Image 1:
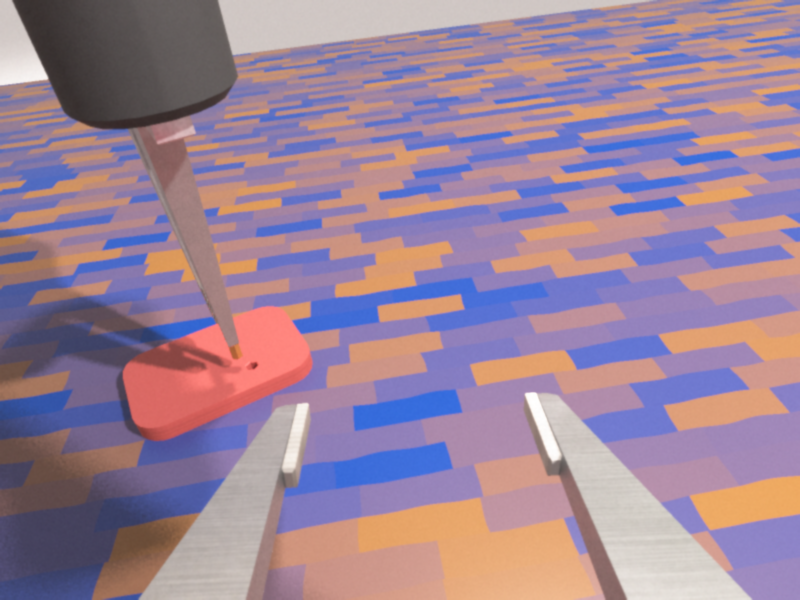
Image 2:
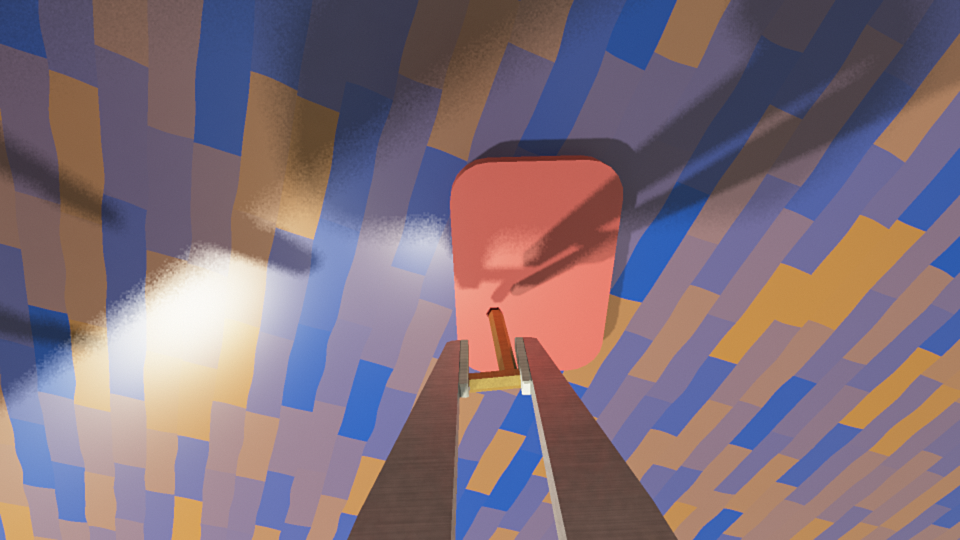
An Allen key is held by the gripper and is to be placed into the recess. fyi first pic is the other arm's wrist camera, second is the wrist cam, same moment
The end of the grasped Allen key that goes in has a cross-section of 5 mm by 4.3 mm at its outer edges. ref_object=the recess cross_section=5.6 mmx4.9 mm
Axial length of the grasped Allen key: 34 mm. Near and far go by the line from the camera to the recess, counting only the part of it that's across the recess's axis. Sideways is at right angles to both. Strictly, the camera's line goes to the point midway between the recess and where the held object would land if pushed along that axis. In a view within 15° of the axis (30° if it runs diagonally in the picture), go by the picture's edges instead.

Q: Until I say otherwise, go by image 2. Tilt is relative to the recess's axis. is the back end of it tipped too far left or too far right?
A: right
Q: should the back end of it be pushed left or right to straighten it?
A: left
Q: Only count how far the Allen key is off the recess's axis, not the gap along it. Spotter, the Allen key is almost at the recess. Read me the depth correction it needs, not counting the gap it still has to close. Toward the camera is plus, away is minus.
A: -5 mm
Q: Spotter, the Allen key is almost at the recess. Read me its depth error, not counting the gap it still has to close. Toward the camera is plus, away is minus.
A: +5 mm
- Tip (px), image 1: [237, 356]
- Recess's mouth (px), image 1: [251, 365]
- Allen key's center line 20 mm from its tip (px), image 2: [504, 352]
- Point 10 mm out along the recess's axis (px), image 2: [496, 329]
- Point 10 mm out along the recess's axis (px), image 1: [246, 349]
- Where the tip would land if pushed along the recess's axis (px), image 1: [242, 369]
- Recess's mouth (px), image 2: [494, 313]
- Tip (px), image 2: [495, 314]
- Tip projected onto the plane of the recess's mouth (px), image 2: [494, 302]
